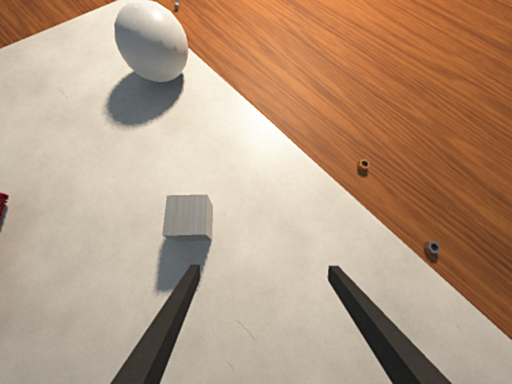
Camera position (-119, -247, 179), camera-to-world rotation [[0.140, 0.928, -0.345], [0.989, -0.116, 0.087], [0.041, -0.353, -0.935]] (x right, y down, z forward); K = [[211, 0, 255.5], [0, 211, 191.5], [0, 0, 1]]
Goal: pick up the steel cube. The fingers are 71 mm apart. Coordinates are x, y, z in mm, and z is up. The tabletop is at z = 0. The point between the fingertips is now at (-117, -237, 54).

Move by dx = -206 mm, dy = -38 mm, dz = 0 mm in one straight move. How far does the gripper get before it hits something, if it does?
About 196 mm
